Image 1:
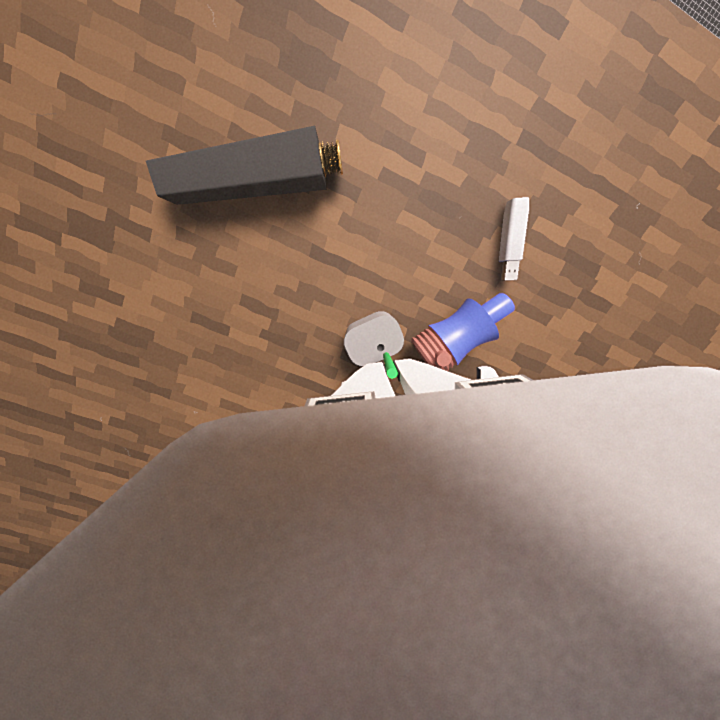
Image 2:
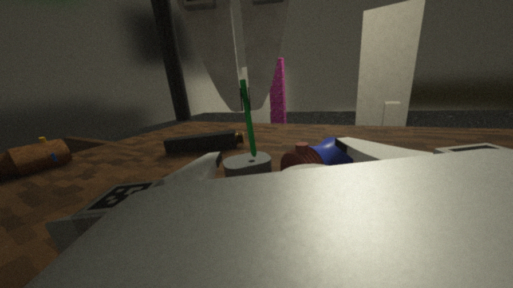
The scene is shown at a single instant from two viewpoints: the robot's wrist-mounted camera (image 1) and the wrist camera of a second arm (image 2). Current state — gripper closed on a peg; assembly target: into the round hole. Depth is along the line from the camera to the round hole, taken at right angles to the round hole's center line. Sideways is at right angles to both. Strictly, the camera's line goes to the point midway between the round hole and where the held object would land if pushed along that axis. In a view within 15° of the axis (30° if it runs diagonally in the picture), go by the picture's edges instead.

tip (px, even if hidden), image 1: (386,355)
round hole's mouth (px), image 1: (380,347)
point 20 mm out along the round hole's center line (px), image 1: (384,356)
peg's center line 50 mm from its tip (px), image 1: (391,371)
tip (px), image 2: (254,156)
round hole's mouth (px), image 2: (251,161)
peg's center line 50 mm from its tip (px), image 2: (243,86)
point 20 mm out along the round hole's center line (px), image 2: (249,135)
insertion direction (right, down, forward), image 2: [0.09, 0.95, 0.31]
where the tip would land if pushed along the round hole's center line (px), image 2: (255,162)
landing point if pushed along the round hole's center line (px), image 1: (385,352)
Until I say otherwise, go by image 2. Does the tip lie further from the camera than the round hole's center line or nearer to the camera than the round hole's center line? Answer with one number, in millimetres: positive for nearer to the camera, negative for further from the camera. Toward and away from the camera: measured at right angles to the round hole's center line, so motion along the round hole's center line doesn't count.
+3.8
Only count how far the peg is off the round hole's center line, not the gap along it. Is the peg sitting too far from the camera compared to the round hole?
No
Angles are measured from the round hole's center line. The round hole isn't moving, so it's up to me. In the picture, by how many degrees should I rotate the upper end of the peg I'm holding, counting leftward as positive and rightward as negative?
-3°
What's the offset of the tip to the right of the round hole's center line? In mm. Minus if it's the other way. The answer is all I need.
+2.4
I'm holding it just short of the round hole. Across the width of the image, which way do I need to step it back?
To the left.
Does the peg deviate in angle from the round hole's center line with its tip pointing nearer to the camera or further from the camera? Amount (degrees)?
nearer, 9°
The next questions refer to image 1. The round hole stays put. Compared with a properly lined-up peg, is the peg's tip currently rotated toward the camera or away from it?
The tip is rotated 9° away from the camera.
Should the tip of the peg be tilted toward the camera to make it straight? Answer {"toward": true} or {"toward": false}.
{"toward": true}
